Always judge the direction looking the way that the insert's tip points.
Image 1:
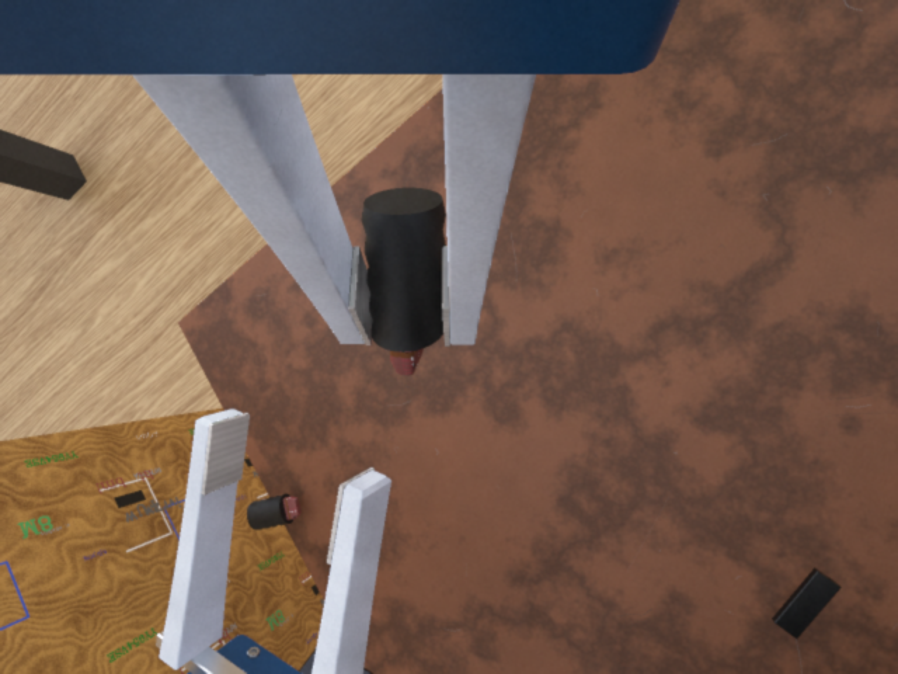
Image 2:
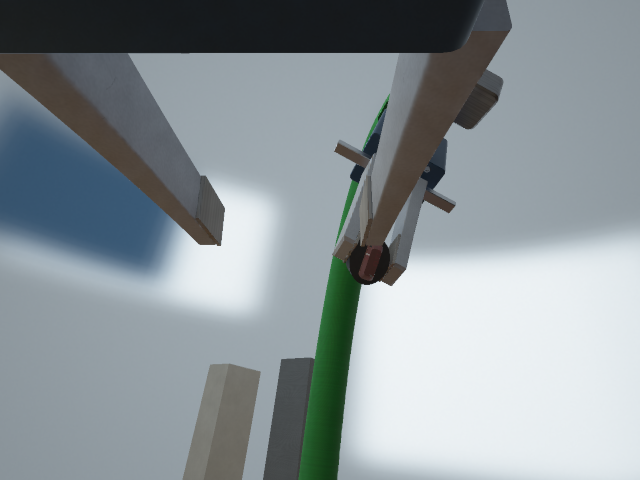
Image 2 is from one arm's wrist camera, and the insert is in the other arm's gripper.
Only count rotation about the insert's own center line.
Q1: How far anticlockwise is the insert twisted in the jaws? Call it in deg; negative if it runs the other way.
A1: -9
